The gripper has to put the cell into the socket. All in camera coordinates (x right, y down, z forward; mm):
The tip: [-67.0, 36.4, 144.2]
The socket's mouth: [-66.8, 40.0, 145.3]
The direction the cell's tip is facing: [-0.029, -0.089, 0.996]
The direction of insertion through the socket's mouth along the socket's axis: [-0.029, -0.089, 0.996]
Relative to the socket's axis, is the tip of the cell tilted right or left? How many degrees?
0 degrees
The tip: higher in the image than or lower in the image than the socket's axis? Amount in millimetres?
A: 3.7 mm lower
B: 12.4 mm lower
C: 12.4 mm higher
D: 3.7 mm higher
D
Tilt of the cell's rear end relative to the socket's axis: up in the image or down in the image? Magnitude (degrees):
0 degrees
